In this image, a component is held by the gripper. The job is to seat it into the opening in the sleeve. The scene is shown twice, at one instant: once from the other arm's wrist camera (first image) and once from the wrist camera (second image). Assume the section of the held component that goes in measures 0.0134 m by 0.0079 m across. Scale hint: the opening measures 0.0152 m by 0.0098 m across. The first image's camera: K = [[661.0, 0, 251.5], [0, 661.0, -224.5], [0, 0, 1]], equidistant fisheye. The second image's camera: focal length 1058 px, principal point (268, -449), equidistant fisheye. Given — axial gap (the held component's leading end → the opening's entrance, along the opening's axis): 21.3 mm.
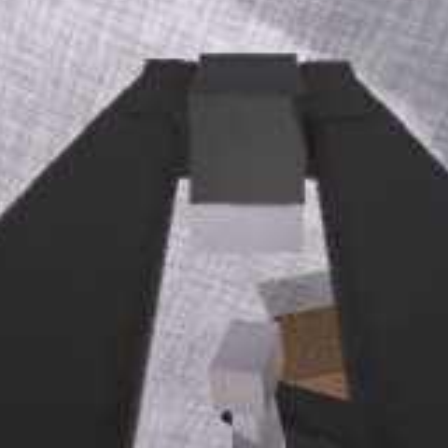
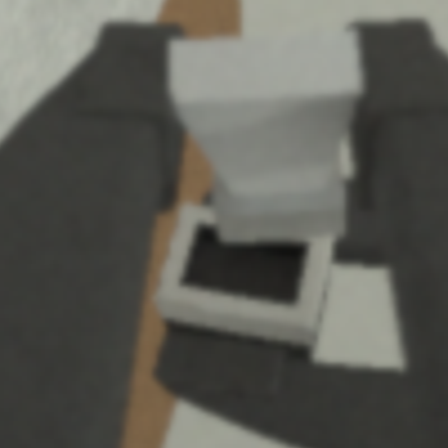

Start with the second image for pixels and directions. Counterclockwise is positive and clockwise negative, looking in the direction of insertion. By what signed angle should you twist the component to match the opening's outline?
-14°

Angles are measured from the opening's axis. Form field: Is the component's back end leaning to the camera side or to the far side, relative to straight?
The back end leans 4° to the camera side.

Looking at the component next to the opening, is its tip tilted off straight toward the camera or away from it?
Its tip is tilted off away from the camera.

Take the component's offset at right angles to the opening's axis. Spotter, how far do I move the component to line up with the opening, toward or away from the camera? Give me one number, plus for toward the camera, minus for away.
-1.3 mm

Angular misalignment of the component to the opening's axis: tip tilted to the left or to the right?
Right

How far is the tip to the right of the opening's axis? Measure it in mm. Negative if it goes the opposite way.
+4.7

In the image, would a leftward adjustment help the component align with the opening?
Yes
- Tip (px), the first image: (245, 344)
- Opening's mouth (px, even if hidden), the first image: (246, 220)
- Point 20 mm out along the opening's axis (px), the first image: (246, 320)
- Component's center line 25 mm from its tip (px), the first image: (256, 440)
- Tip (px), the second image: (281, 208)
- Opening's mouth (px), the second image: (245, 264)
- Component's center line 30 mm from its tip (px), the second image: (268, 101)
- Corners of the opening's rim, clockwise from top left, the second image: (196, 221), (311, 241), (297, 307), (178, 285)
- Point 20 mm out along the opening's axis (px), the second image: (238, 205)
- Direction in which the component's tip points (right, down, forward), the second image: [0.05, 0.82, 0.58]
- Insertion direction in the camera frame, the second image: [0.02, 0.86, 0.52]
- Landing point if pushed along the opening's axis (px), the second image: (283, 270)
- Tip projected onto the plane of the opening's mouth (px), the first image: (246, 236)

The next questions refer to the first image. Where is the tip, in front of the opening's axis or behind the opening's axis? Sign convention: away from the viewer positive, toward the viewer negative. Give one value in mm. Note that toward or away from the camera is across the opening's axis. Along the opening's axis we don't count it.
-4.9

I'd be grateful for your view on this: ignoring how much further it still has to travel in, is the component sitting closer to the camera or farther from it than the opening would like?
closer
